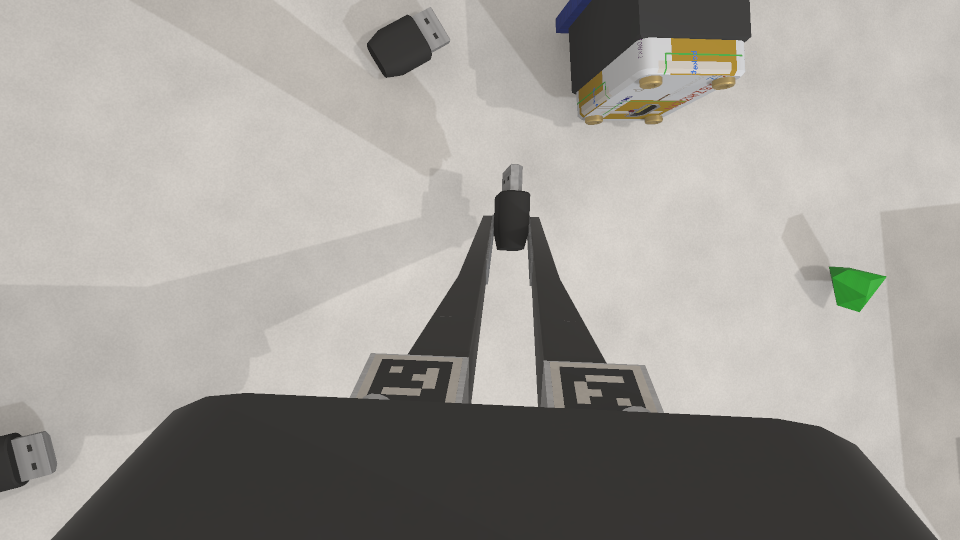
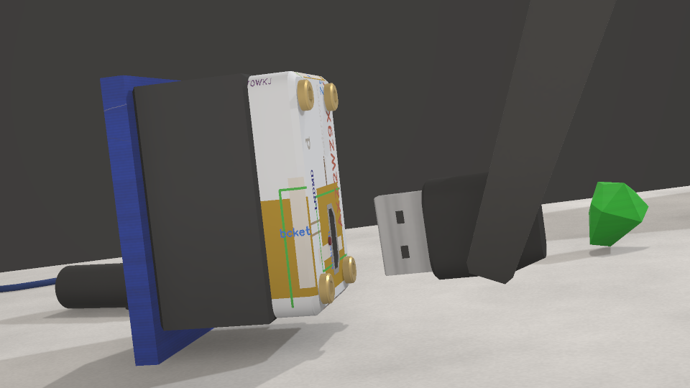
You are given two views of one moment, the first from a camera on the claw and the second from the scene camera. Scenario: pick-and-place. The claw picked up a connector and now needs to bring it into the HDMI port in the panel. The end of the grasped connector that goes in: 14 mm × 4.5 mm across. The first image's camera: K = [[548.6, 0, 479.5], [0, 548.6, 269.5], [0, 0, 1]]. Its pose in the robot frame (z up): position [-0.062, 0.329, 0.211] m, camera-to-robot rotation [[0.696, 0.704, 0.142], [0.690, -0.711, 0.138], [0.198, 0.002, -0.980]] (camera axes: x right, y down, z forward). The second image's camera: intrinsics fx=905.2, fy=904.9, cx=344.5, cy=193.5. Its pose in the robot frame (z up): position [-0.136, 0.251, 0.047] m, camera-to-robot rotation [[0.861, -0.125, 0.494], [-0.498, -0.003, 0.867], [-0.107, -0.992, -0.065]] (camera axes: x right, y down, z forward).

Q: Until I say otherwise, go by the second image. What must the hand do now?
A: Swing the connector's tail end 5.9° further from the camera, pivoting on its tip. Shift the connector 54 mm further from the camera. Then slide it straight in.
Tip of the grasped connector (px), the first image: (513, 168)
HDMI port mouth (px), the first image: (644, 110)
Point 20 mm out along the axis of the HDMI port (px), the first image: (646, 164)
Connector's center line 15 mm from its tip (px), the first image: (511, 212)
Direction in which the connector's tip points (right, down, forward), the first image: [0.04, -1.00, 0.04]
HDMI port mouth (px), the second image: (333, 238)
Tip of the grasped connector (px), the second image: (382, 234)
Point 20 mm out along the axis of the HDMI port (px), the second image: (416, 231)
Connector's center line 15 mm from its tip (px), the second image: (465, 226)
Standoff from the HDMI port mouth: 22 mm
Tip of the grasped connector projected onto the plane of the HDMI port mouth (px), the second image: (266, 244)
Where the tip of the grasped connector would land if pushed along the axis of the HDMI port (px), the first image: (509, 105)

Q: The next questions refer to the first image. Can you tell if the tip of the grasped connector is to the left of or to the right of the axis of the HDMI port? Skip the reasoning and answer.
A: Left

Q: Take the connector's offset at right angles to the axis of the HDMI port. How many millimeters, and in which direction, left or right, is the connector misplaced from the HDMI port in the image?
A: 47 mm, left
